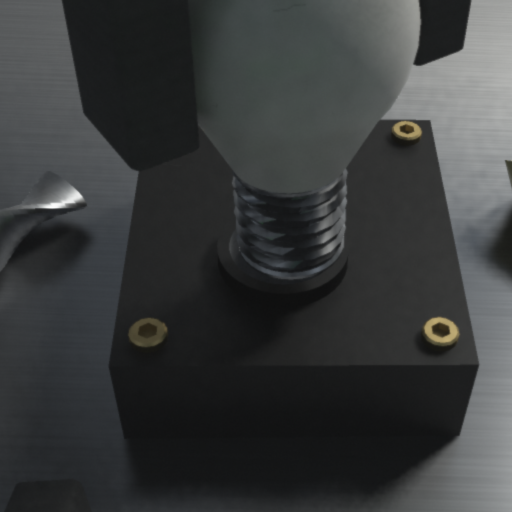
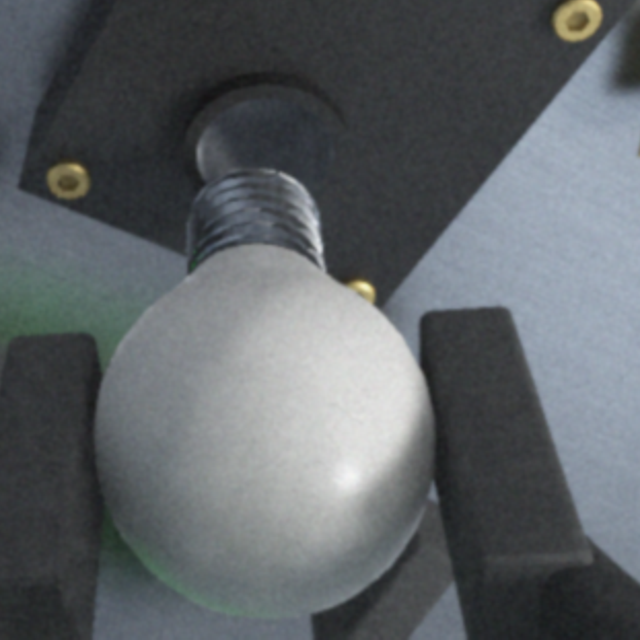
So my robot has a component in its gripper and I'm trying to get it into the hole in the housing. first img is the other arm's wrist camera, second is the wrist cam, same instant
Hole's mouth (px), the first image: x=283, y=245
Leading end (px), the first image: x=291, y=245
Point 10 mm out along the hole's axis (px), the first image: x=283, y=199
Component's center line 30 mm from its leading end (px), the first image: x=287, y=76
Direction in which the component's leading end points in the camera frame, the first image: [-0.01, 0.71, 0.71]
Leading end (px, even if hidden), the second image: x=252, y=218
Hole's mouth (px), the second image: x=265, y=155
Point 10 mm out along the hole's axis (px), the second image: x=269, y=202
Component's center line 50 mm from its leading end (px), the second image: x=267, y=537
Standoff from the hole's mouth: 6 mm
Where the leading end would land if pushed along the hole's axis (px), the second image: x=251, y=191
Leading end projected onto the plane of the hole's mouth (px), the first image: x=290, y=271
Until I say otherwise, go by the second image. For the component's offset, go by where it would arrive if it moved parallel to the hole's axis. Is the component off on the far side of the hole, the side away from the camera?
Yes
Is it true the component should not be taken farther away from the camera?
Yes
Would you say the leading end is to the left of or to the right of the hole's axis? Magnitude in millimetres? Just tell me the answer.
Left, 2 mm
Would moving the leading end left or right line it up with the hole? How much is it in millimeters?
Right, 2 mm
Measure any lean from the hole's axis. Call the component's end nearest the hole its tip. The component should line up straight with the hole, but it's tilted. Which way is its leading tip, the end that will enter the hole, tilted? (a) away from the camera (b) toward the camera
a
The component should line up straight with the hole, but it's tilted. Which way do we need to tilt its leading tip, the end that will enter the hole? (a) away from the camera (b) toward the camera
b
